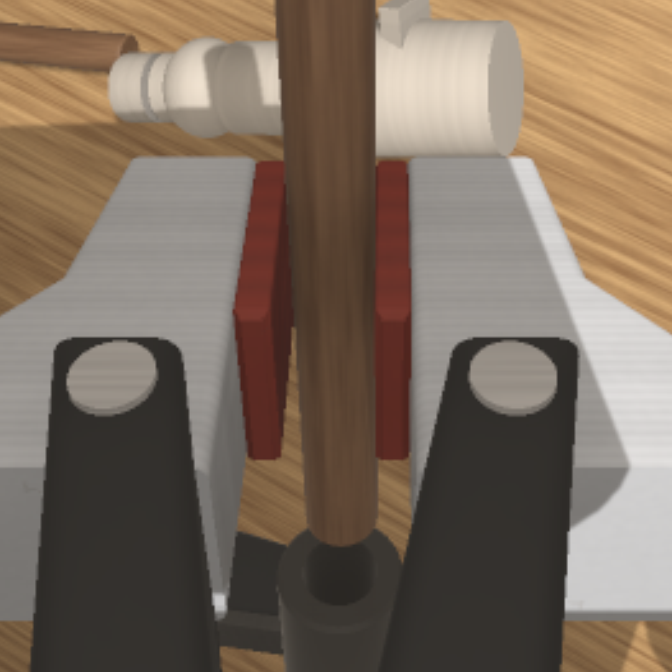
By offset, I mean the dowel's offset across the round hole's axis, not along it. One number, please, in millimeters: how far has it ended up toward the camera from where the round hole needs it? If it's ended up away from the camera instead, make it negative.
-1.9 mm

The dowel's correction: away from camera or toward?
Toward the camera.

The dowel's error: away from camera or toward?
Away from the camera.
